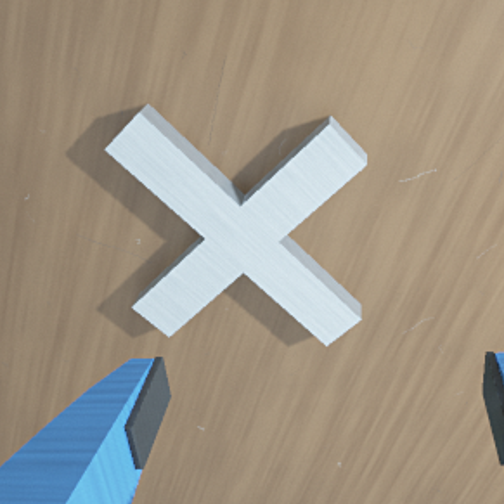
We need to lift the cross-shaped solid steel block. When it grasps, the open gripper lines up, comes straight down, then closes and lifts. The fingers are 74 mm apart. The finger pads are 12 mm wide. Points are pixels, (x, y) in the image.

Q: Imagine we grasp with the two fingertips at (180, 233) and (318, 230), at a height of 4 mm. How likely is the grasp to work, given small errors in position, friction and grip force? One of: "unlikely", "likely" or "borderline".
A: likely
